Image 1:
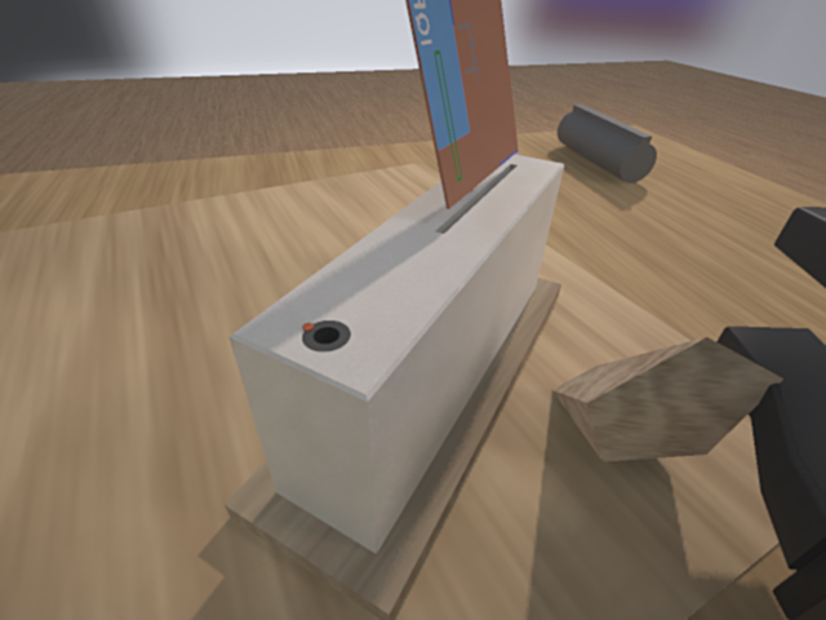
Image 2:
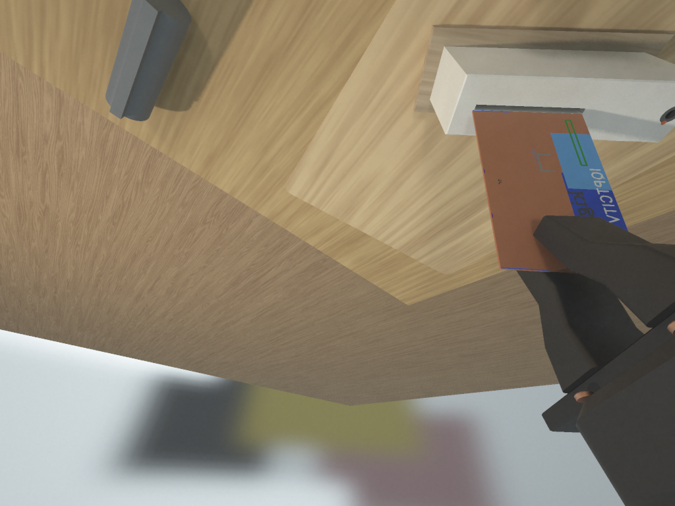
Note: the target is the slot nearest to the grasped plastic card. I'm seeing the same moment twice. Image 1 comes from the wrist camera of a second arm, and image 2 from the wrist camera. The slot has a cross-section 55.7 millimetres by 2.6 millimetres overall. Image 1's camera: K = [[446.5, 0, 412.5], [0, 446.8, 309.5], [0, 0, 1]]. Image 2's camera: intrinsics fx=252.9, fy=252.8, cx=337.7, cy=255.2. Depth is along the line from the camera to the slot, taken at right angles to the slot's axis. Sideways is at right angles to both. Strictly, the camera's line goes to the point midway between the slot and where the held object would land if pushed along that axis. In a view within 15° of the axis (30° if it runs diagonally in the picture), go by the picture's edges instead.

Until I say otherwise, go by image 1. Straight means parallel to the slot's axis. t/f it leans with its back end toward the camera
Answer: false
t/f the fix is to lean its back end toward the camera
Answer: true
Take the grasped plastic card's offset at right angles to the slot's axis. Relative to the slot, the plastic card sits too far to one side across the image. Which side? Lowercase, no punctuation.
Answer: right
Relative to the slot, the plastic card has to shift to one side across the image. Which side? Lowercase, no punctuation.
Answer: left
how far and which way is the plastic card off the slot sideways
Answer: 0.9 mm right
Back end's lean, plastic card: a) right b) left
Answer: b
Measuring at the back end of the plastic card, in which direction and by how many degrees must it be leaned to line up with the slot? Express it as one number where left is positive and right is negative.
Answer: -16°
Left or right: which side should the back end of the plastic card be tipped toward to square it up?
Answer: Right
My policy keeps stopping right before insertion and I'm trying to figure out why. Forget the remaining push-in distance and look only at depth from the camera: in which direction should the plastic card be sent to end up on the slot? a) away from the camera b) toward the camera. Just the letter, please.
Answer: b
